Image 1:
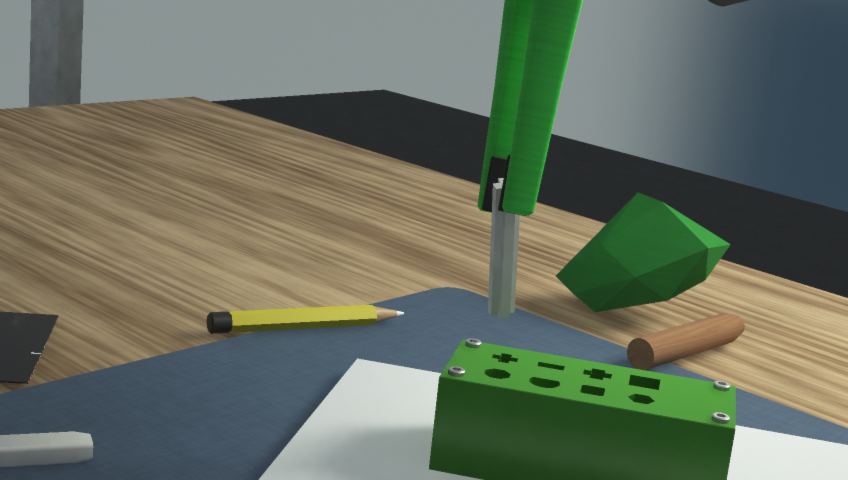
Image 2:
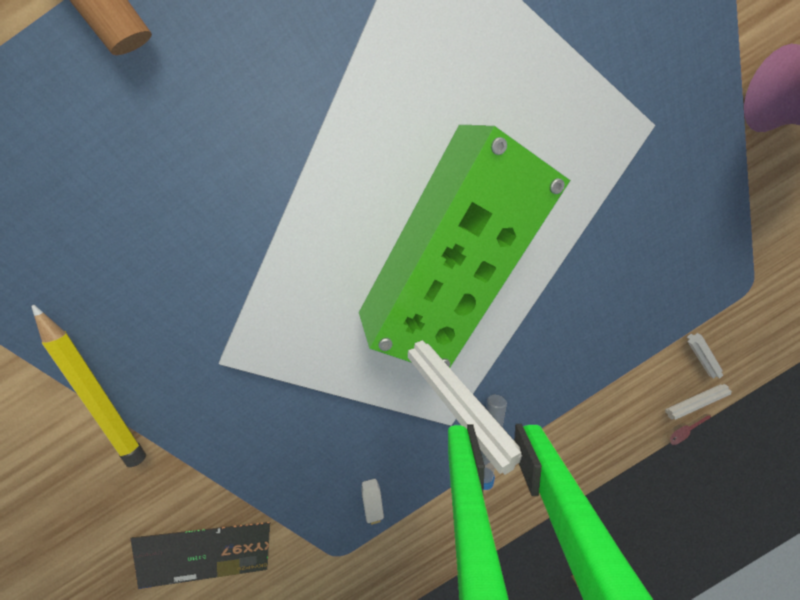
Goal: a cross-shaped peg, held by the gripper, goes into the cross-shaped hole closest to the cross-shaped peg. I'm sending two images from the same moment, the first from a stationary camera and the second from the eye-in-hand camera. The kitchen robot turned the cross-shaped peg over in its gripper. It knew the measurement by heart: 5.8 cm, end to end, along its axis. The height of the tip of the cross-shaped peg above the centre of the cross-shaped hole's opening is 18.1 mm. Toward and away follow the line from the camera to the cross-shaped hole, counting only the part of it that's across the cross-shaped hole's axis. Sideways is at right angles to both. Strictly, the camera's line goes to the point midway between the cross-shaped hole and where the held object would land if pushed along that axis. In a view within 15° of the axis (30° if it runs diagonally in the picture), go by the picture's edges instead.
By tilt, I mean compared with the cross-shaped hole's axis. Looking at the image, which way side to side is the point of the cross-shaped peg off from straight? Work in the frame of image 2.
Left

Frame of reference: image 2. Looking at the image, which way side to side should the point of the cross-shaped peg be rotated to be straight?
Right

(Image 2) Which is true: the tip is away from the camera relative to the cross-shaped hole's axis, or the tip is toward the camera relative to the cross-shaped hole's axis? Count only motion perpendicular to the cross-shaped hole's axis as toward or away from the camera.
Away

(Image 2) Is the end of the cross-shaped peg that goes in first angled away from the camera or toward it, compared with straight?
toward

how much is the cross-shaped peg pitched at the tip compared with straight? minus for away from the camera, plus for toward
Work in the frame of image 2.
+16°

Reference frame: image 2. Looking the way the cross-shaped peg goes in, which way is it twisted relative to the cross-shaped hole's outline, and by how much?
Counterclockwise, 29°

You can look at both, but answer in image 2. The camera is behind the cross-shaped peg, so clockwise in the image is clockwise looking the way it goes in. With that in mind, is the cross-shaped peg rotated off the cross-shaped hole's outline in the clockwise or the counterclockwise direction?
It's rotated off in the counterclockwise direction.

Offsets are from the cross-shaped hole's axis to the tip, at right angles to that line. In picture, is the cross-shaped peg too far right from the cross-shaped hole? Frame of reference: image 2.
No

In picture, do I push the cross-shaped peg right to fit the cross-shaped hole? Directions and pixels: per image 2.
Yes
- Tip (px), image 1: [501, 311]
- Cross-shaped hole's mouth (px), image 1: [504, 358]
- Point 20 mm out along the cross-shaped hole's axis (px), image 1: [511, 309]
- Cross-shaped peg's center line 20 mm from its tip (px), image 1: [503, 269]
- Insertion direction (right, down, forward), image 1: [-0.10, 0.96, 0.27]
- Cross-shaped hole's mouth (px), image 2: [414, 323]
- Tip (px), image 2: [417, 350]
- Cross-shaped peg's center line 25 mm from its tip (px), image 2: [452, 391]
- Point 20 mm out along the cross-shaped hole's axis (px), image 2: [426, 346]
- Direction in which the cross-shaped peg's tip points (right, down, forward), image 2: [-0.50, -0.52, 0.69]
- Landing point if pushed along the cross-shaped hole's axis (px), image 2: [407, 329]
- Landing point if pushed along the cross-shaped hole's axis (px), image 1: [495, 355]

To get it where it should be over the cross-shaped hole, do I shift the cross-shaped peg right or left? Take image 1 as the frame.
right

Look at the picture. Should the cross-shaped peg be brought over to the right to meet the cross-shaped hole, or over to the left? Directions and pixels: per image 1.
right
